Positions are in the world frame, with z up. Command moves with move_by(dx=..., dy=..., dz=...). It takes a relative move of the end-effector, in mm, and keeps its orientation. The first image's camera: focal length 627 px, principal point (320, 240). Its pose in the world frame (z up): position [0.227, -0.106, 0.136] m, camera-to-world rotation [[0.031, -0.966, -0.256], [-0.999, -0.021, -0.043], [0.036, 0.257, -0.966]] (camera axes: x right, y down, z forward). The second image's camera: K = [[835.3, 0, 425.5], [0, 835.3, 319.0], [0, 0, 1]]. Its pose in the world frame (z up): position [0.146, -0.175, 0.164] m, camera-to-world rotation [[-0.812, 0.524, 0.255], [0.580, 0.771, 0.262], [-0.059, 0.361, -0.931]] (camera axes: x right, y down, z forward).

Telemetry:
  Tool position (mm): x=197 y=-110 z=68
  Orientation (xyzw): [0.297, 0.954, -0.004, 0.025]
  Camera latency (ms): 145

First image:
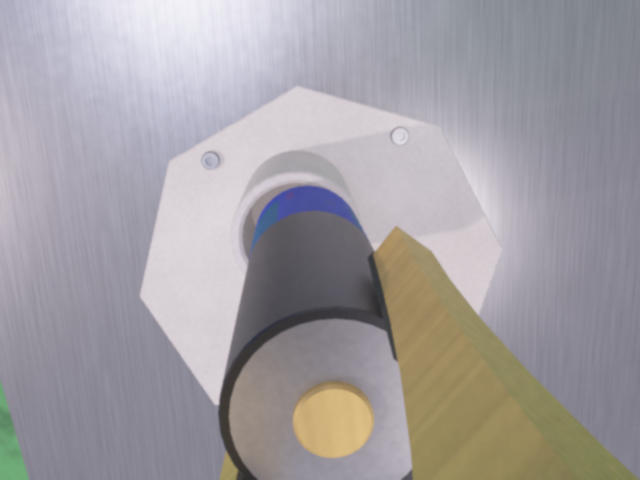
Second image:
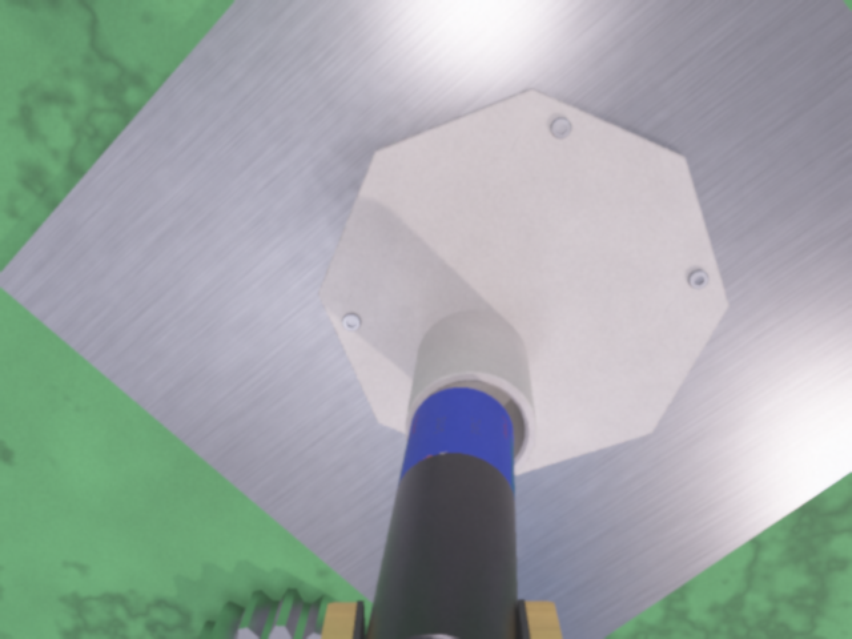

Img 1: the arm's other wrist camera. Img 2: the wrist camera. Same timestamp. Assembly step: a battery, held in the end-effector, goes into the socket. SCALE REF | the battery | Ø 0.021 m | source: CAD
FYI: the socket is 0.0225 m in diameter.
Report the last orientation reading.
[0.297, 0.954, -0.004, 0.025]

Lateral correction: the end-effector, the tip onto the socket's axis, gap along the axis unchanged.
move_by(dx=-1, dy=2, dz=0)

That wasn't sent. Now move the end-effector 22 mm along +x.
move_by(dx=22, dy=0, dz=0)
